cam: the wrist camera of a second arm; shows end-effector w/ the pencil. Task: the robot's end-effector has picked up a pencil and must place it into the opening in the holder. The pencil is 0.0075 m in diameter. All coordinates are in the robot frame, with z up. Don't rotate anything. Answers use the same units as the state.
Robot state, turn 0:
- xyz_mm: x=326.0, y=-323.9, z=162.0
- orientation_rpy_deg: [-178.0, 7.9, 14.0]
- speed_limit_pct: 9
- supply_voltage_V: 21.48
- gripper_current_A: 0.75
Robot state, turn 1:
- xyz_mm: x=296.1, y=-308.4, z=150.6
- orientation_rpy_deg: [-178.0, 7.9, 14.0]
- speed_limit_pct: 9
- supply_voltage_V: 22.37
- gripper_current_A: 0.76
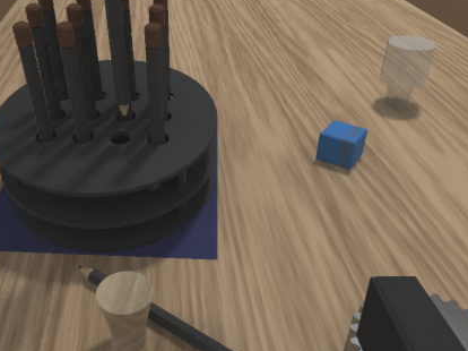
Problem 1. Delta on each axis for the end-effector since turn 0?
x=-29.9, y=15.5, z=-11.4
